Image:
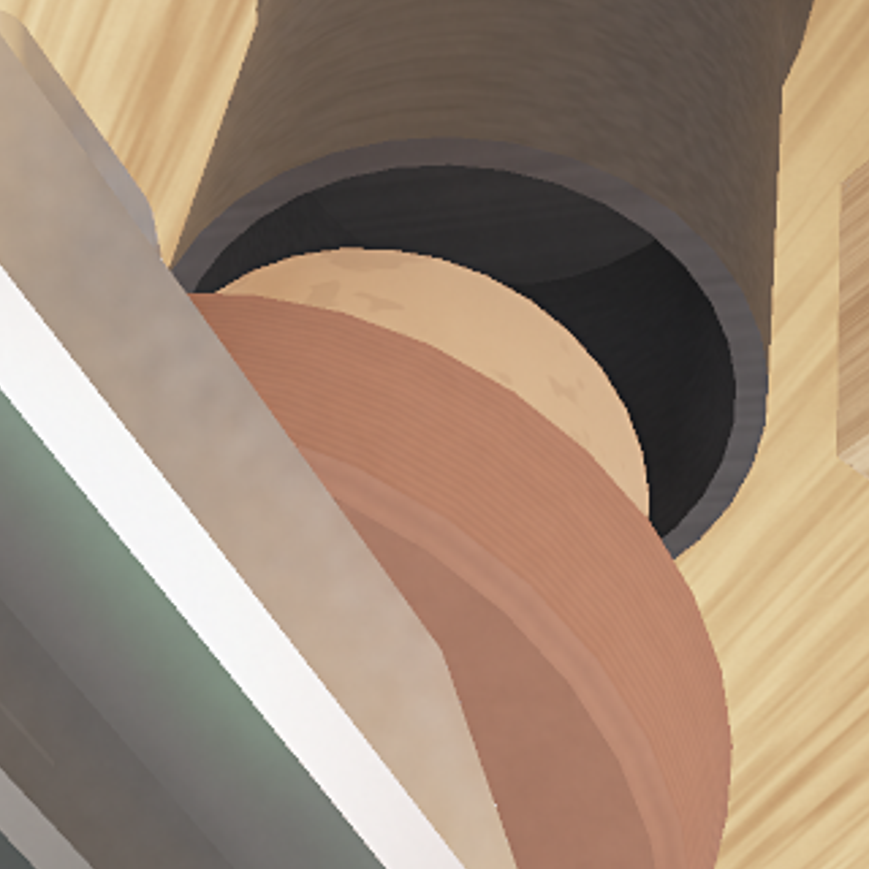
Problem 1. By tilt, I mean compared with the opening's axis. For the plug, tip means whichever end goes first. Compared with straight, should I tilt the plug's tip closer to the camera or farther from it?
Closer to the camera.
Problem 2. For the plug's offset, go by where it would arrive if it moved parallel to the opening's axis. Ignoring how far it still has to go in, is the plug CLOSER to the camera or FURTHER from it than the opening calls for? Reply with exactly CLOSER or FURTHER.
FURTHER
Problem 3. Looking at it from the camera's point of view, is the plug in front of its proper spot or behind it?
behind
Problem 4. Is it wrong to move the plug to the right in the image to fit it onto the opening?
No
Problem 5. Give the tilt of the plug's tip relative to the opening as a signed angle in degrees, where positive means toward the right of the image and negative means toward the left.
+9°
